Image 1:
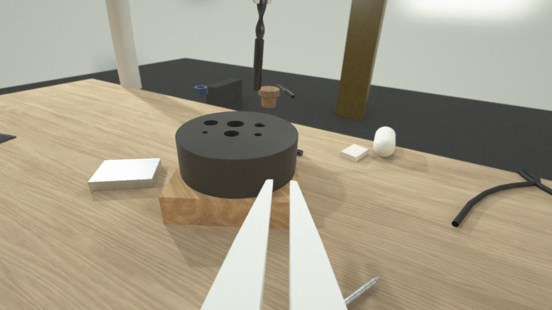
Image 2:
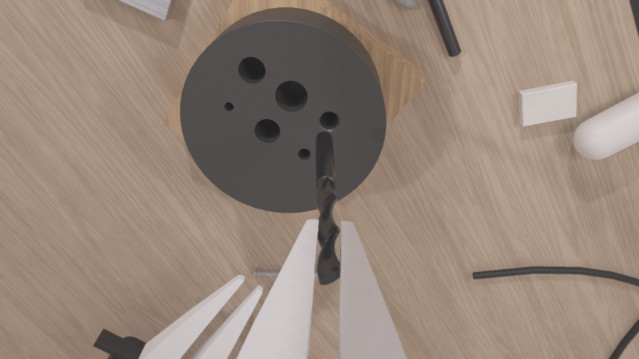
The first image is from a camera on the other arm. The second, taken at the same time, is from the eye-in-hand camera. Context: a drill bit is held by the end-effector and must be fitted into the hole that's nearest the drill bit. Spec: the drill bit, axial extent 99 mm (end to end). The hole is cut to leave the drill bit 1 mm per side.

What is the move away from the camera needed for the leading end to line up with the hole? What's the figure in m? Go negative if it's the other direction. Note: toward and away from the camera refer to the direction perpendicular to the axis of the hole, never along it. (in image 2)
0.0048
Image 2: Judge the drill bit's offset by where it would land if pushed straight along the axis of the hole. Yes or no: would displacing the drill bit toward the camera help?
No
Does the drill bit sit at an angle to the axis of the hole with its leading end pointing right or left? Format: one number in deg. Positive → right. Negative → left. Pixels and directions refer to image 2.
-3
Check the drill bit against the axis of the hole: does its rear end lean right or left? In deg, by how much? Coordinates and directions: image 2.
3° right
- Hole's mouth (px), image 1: (259, 124)
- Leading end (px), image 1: (256, 89)
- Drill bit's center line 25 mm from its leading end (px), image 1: (258, 61)
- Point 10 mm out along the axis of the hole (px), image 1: (260, 115)
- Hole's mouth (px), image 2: (329, 121)
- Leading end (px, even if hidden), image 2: (324, 138)
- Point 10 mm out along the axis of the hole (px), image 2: (328, 128)
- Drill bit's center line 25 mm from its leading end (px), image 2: (325, 163)
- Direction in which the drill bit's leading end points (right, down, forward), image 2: [-0.01, -0.48, 0.88]
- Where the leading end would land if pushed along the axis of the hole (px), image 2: (326, 112)
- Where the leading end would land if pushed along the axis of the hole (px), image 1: (256, 123)
